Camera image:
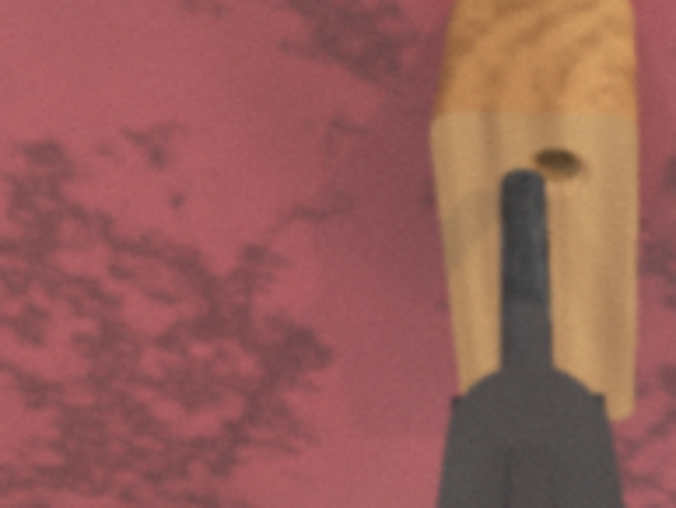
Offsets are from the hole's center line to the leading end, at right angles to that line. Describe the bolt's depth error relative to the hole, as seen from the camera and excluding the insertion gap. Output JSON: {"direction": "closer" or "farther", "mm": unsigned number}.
{"direction": "closer", "mm": 3.6}

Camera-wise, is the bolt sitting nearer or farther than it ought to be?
nearer

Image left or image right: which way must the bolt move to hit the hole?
Image right

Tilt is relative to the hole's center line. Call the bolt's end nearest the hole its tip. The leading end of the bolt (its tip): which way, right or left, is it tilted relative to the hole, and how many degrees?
Left, 4°
